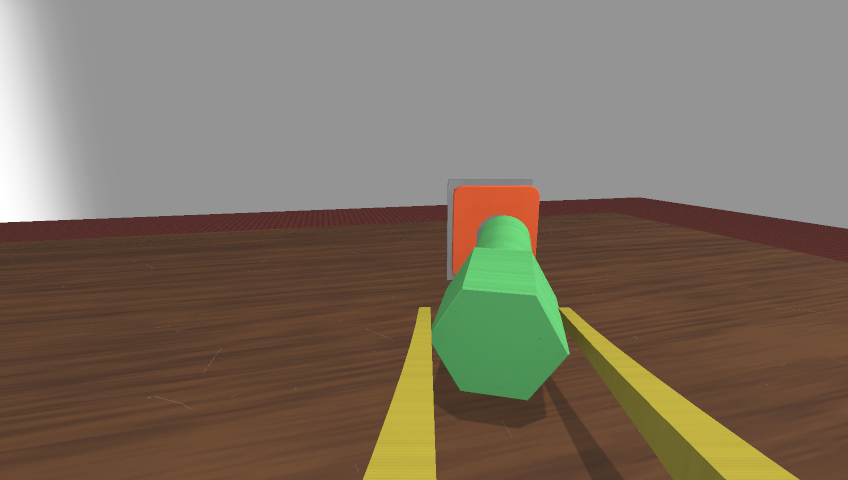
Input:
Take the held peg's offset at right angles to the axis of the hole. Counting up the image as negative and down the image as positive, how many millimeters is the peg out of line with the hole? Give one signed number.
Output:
-5.0 mm
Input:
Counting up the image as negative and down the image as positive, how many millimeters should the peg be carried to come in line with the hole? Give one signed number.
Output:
+5.0 mm
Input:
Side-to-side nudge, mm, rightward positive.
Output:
2.2 mm
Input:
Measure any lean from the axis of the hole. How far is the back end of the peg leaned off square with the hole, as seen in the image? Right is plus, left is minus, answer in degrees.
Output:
-12°
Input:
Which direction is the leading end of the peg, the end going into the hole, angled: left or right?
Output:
right
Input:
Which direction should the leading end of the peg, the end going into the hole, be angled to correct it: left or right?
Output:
left
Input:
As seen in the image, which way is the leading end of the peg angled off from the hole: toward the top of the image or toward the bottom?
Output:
top
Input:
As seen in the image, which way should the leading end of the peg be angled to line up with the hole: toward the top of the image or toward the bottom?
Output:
bottom
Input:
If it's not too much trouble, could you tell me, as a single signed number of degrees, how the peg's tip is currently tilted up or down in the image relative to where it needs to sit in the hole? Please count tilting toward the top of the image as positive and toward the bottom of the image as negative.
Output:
+4°
